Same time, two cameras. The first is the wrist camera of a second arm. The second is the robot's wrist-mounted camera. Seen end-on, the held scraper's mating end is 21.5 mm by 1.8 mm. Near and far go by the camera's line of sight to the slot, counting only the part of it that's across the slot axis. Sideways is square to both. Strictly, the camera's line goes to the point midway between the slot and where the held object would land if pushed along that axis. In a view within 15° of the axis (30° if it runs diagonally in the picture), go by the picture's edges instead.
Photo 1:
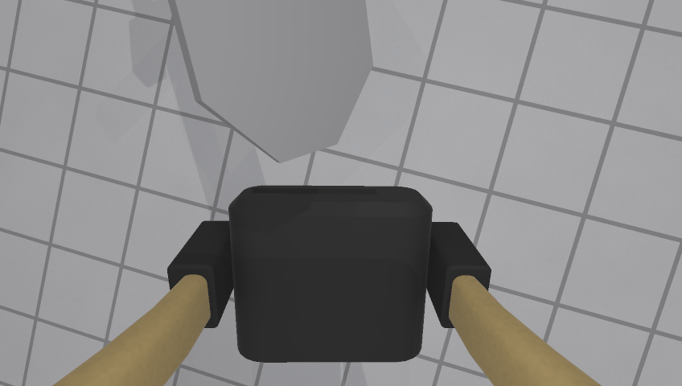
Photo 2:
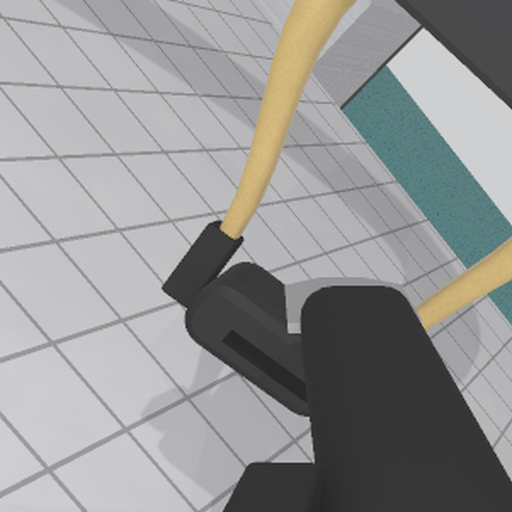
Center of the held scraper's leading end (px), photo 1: x=308, y=152
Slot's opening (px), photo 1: x=314, y=191
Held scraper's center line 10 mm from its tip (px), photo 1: x=291, y=61
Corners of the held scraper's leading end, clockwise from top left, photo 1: x=276, y=162, x=332, y=143, x=337, y=144, x=280, y=163
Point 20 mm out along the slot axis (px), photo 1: x=314, y=79
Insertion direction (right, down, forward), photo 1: [-0.01, 0.96, 0.28]
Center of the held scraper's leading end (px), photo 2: x=340, y=279
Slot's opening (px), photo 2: x=271, y=368
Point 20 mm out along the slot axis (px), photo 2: x=253, y=397
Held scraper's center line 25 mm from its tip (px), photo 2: x=351, y=313
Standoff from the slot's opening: 12.1 mm
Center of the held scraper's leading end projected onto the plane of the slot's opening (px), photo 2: x=346, y=268
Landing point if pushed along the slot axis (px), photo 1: x=309, y=250
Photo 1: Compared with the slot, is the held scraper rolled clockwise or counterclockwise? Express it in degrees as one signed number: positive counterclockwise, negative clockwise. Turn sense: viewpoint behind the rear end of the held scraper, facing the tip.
37
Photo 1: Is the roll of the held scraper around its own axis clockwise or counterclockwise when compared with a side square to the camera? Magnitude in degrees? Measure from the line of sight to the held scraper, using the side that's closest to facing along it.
32 deg counterclockwise
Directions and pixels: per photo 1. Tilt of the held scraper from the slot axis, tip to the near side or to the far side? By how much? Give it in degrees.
4 deg to the far side
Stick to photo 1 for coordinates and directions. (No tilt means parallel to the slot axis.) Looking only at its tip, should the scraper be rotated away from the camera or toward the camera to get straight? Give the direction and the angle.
Toward the camera, 4°
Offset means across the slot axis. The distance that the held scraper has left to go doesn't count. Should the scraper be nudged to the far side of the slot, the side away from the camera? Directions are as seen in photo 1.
Yes
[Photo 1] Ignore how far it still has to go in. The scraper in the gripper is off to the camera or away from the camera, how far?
To the camera, 27.4 mm.
